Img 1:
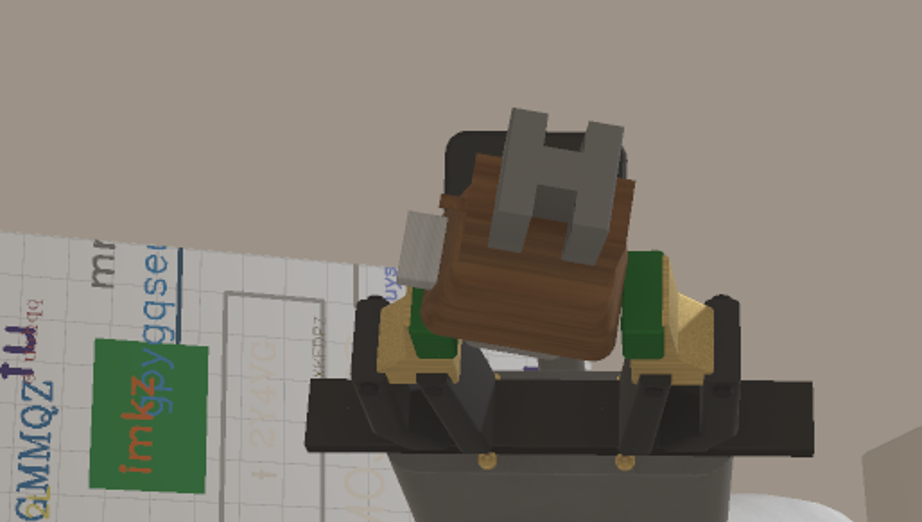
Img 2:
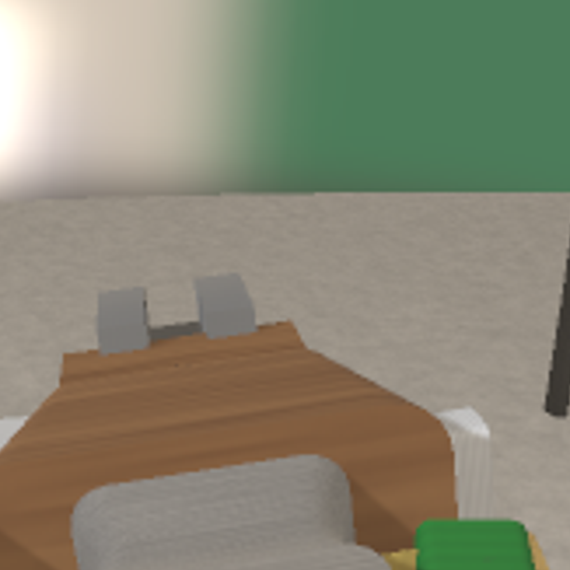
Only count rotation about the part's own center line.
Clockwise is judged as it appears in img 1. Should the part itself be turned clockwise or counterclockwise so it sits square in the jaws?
Counterclockwise
